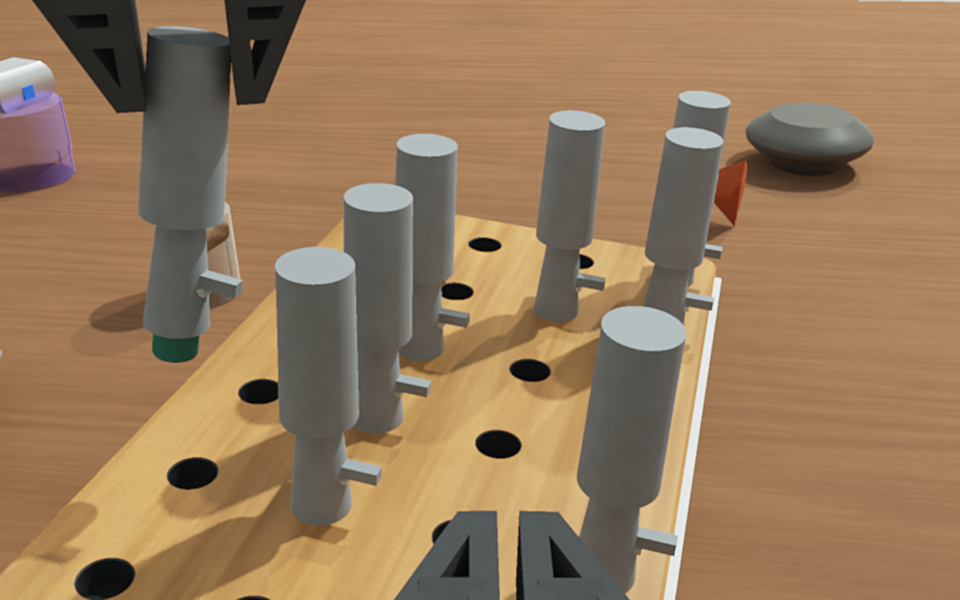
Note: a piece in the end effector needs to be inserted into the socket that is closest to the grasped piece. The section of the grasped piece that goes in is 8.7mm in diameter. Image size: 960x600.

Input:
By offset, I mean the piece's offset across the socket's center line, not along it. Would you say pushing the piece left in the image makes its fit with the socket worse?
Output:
Yes
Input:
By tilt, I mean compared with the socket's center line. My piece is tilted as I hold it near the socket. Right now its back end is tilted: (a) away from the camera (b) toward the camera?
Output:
a
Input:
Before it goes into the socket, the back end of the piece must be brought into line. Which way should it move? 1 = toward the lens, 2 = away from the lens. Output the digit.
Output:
1
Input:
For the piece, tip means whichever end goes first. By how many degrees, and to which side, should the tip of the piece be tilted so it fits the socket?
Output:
8° to the right
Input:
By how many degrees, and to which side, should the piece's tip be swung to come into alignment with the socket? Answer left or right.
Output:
8 degrees, right
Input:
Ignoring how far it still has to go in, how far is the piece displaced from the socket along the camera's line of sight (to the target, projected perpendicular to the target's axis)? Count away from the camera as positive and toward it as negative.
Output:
+1 mm
